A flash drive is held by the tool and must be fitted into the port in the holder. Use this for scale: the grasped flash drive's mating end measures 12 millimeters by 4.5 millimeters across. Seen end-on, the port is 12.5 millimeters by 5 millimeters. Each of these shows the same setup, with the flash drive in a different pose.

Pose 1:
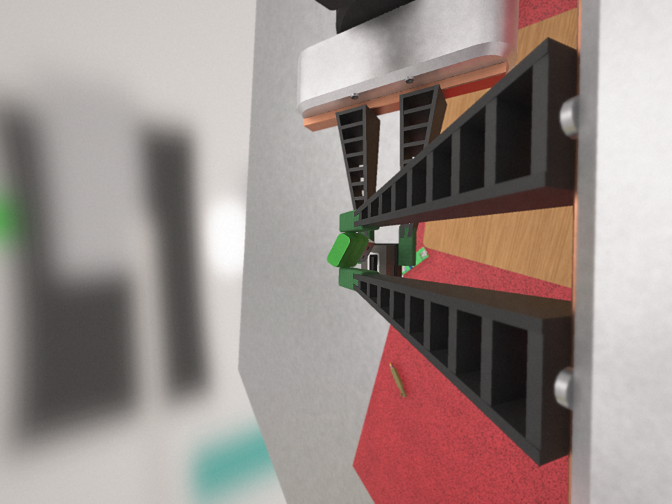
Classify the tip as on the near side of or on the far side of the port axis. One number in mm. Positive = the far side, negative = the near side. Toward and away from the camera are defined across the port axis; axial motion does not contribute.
-0.5

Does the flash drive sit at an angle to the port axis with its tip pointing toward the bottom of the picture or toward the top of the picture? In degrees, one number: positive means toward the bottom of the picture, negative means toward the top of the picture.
0

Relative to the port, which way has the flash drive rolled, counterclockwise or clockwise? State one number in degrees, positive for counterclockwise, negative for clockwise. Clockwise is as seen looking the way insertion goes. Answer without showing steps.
-30
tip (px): (367, 250)
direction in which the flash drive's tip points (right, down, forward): [0.52, 0.00, 0.86]
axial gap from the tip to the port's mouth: 8.6 mm

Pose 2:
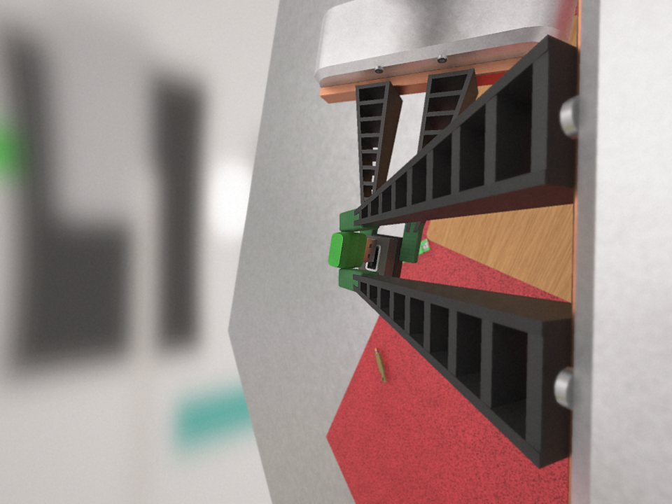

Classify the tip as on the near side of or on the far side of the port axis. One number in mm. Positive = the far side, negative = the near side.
-0.1

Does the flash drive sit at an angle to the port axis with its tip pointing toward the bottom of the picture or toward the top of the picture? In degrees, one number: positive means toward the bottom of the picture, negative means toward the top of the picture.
0

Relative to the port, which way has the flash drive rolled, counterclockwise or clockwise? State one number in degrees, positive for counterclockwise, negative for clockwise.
-2
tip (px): (372, 250)
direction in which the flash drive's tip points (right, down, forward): [0.64, -0.01, 0.77]
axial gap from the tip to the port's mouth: 1.4 mm
